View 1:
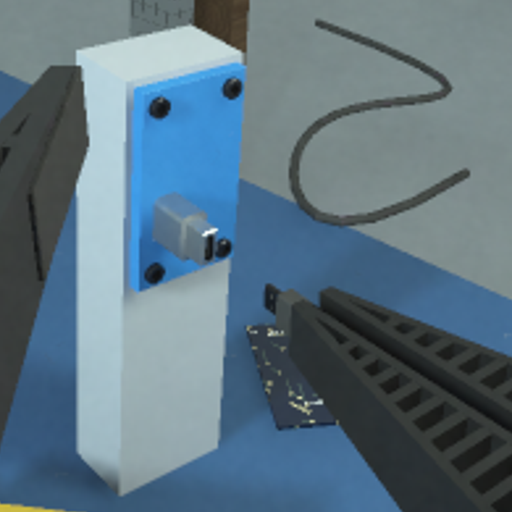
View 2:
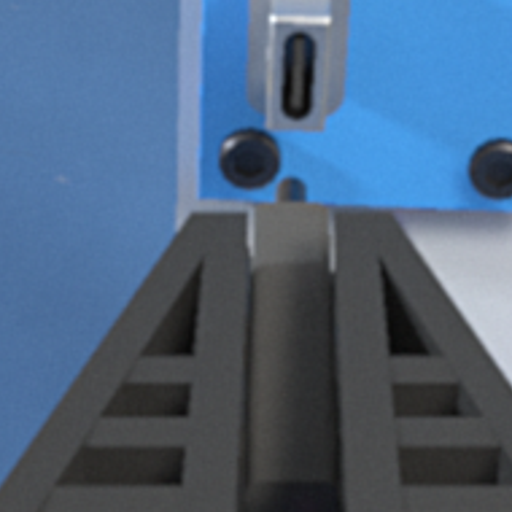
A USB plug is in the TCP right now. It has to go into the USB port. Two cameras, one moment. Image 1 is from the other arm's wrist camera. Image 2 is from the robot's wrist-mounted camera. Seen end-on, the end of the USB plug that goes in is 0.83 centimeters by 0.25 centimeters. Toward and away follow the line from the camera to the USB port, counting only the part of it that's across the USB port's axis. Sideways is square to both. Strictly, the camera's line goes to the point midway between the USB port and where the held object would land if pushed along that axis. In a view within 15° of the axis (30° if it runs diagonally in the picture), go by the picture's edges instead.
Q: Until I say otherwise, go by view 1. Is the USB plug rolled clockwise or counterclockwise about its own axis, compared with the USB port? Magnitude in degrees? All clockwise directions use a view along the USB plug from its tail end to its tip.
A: counterclockwise, 3 degrees
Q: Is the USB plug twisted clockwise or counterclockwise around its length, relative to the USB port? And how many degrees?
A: counterclockwise, 3 degrees
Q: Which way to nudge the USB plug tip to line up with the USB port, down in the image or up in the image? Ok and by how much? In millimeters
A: up, 1.0 mm
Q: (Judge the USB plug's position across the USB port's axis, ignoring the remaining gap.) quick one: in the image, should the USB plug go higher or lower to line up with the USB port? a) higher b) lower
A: a
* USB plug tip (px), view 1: (267, 295)
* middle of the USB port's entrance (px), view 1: (209, 248)
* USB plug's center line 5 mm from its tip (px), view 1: (278, 303)
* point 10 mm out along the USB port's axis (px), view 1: (230, 263)
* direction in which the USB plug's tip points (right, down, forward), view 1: [-0.65, -0.37, 0.66]
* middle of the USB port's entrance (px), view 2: (298, 76)
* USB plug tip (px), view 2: (291, 221)
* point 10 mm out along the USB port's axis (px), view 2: (298, 122)
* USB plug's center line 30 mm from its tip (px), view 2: (291, 431)
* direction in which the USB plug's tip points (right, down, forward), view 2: [0.00, -0.52, 0.85]
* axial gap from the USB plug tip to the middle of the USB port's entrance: 27.2 mm
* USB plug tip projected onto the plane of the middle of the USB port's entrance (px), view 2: (291, 84)
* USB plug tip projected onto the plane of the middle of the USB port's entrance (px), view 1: (207, 251)
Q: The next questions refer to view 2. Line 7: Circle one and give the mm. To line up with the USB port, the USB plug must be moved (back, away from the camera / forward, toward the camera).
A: Forward, toward the camera, 0.8 mm
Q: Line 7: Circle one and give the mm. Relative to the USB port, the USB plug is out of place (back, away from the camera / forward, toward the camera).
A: Back, away from the camera, 0.8 mm
